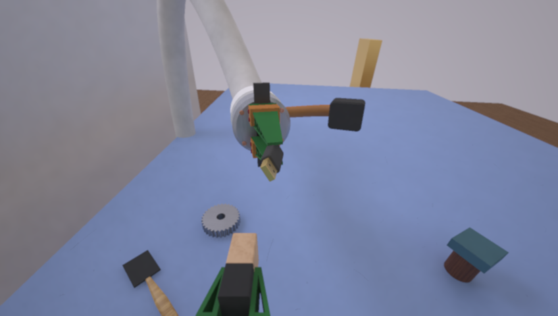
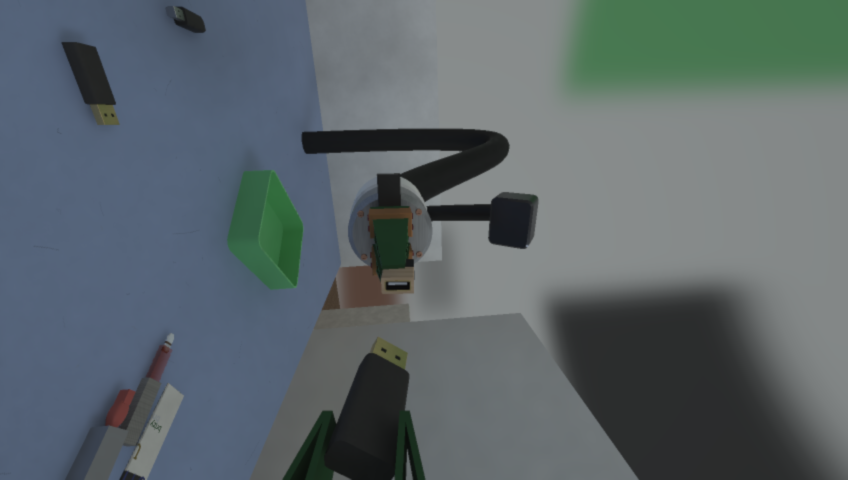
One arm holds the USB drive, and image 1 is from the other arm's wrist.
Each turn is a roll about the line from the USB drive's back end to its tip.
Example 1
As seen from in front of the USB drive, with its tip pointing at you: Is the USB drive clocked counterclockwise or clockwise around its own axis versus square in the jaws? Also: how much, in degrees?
31° counterclockwise
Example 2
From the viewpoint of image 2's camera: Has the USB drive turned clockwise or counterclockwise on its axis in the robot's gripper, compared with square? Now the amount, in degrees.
31° clockwise
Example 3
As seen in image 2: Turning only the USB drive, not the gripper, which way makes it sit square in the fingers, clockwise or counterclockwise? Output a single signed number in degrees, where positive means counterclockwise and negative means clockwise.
31
